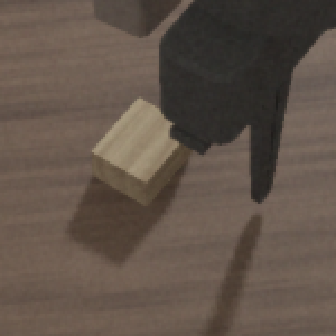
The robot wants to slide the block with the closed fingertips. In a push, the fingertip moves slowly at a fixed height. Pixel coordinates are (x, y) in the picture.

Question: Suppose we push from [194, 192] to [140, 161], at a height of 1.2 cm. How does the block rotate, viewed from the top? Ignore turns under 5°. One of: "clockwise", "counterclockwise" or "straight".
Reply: clockwise
